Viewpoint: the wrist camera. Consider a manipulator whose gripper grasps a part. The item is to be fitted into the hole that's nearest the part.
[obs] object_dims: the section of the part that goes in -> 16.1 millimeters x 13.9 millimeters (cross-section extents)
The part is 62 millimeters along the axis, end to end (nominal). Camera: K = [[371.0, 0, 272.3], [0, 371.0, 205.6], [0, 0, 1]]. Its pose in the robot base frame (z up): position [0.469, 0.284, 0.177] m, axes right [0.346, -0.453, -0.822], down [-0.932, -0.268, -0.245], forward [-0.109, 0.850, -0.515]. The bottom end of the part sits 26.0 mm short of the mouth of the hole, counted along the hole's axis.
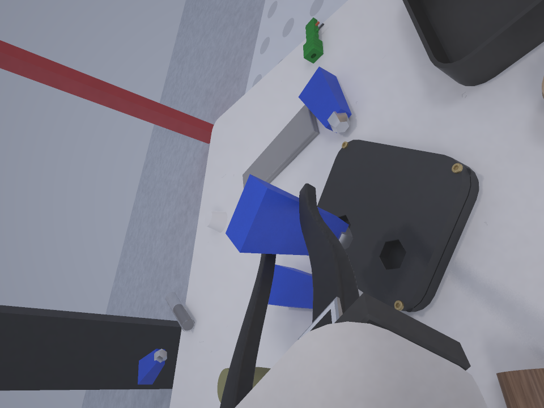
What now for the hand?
Roll the part 6 degrees counterclockwise, as seen from its rear end. Shift the part 2 mm down in the image and 10 mm towards the camera. Then guide it straight in.

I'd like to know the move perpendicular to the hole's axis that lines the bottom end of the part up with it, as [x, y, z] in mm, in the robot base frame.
[0.0, -9.8, 0.0]

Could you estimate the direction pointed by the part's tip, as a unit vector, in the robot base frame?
[0.01, 0.02, -1.00]

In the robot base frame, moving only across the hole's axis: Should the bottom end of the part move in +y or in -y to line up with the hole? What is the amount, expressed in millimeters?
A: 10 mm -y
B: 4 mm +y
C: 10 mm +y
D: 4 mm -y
A

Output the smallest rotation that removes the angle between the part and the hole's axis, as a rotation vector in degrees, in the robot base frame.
[-1, 0, 0]
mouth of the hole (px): (391, 254)
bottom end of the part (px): (345, 238)
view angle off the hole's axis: 40 degrees
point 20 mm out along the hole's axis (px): (366, 247)
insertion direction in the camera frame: [0.82, 0.24, 0.51]
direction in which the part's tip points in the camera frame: [0.81, 0.23, 0.53]
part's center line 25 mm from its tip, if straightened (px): (309, 228)
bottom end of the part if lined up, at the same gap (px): (358, 245)
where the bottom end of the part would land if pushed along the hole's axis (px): (379, 248)
